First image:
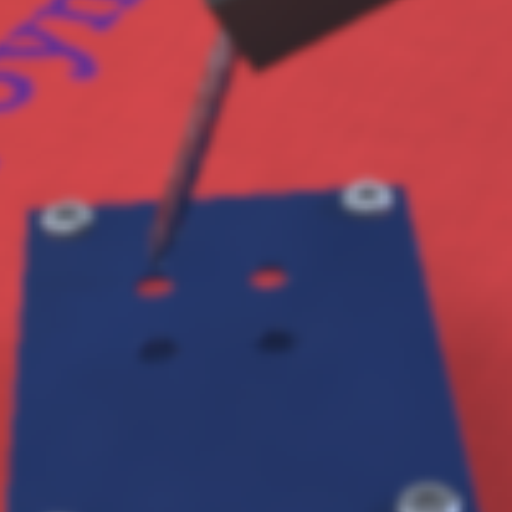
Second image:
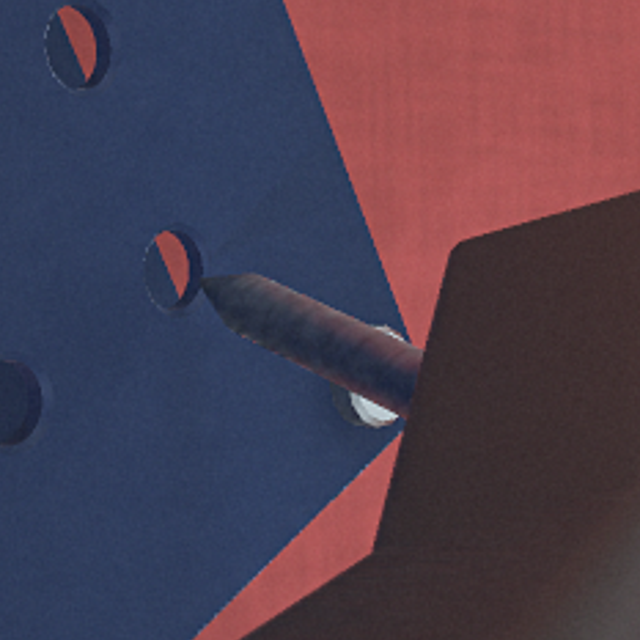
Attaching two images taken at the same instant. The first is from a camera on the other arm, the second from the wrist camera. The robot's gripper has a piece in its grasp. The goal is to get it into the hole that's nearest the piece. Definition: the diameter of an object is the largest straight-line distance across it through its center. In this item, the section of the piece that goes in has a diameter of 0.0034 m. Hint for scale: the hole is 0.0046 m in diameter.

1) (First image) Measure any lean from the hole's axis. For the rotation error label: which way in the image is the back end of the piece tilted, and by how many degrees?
Right, 21°
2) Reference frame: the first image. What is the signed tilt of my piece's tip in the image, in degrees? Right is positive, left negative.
-21°
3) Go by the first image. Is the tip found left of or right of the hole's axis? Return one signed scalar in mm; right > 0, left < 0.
0.0
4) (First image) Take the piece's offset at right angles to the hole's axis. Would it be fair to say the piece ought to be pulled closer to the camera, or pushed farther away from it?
pulled
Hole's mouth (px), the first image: (154, 281)
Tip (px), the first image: (153, 268)
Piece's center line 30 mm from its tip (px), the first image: (226, 52)
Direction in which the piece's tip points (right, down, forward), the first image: [-0.37, 0.81, 0.45]
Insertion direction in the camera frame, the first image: [-0.03, 0.81, 0.58]
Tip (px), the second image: (202, 282)
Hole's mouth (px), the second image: (179, 270)
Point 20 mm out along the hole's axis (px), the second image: (458, 275)
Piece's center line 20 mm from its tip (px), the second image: (394, 374)
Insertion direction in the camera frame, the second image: [-0.84, -0.05, 0.54]
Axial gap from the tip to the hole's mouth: 1.5 mm
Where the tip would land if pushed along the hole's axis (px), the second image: (183, 281)
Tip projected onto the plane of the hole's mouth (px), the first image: (154, 278)
